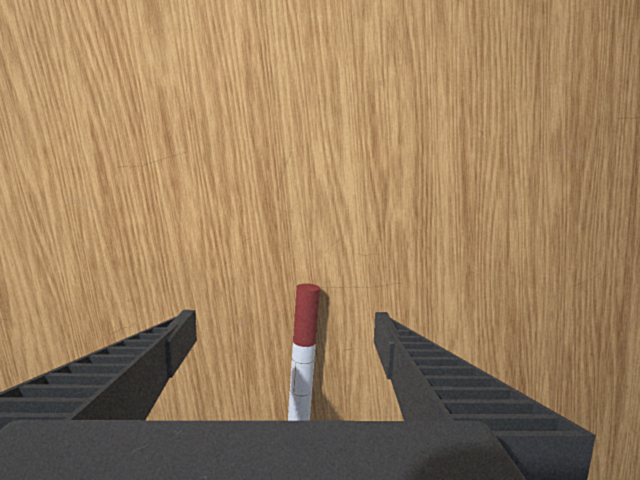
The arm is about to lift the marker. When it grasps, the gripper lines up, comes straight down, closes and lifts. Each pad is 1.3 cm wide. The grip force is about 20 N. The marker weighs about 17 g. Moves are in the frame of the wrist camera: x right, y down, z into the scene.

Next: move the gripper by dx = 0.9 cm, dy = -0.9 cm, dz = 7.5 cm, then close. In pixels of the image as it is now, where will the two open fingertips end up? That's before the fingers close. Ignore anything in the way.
(247, 286) and (370, 287)

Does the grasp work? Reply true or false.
true

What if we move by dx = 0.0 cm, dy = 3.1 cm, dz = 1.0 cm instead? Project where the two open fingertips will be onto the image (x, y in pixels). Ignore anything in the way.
(203, 383) and (371, 384)

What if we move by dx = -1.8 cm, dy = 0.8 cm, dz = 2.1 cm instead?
(176, 330) and (334, 332)

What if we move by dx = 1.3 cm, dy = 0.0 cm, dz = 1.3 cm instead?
(230, 319) and (395, 321)

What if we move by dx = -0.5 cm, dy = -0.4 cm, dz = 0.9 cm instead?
(192, 312) and (361, 314)
